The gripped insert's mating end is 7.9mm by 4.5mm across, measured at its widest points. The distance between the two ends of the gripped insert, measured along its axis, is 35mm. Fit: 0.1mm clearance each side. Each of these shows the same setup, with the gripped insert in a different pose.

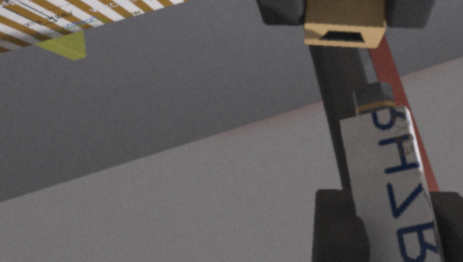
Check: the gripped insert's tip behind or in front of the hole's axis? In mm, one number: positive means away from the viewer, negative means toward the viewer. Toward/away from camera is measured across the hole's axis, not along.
5.3

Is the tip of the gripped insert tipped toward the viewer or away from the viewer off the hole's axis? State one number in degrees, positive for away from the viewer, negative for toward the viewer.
-1

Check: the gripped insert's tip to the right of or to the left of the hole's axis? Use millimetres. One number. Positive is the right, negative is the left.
5.1
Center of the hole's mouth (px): (343, 36)

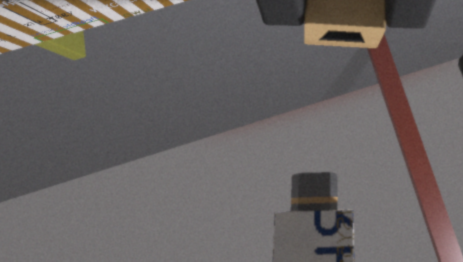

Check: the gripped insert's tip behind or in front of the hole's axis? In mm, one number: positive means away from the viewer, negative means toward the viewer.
1.0

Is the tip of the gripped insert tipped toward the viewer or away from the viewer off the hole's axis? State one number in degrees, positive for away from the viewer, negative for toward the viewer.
0

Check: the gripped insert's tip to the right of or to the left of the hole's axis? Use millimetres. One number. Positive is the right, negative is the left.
-4.0
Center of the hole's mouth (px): (343, 36)

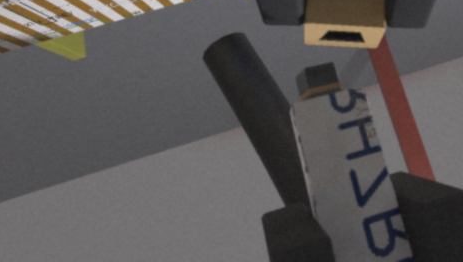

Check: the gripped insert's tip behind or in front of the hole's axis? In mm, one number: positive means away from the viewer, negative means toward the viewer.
-3.1

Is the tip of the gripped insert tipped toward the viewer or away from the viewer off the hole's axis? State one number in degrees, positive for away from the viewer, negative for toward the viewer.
-3

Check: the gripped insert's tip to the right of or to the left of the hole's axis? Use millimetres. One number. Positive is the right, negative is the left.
-4.4
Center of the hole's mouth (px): (343, 36)
